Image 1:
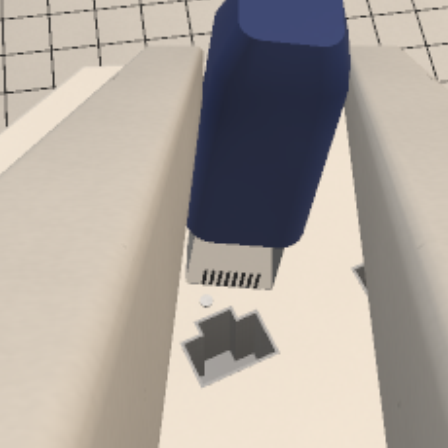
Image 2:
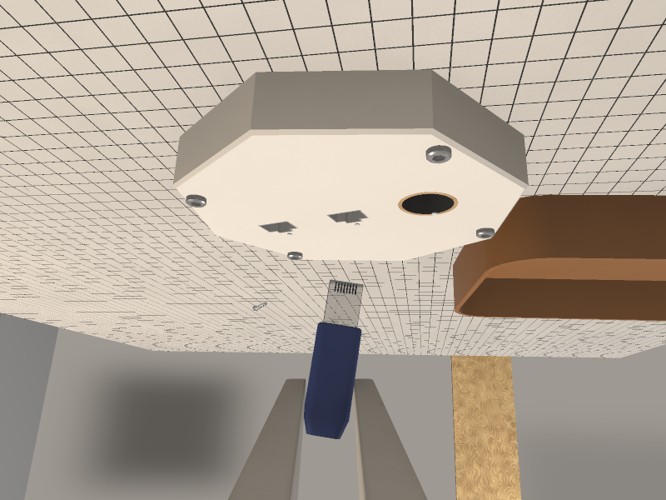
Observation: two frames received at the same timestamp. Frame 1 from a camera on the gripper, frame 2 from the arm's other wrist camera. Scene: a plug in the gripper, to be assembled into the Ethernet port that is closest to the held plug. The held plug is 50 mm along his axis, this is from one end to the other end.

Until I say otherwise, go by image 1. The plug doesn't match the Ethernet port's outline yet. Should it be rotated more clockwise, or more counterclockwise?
It should be rotated more counterclockwise.
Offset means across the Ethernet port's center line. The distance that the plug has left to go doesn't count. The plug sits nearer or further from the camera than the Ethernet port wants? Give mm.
Further, 0.6 mm.
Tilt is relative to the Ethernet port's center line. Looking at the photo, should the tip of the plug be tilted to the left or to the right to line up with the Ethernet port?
To the right.
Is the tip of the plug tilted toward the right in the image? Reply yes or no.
no
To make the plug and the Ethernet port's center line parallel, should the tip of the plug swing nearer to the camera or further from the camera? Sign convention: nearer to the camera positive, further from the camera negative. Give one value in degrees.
-4.0
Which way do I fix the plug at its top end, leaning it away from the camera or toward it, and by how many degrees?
Toward the camera, 4.0°
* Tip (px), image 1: (229, 266)
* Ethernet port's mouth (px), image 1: (229, 347)
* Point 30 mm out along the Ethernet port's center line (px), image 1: (230, 252)
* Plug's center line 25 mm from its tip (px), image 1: (256, 155)
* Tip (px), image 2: (346, 283)
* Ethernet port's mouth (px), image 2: (347, 216)
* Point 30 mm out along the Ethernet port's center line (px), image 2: (345, 297)
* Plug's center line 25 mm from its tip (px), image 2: (335, 356)
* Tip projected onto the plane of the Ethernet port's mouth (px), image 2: (348, 217)
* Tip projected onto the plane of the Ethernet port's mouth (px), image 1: (228, 343)
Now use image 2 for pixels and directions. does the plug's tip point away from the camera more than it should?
no
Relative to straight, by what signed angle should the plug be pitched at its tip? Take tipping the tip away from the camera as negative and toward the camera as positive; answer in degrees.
-3.9°
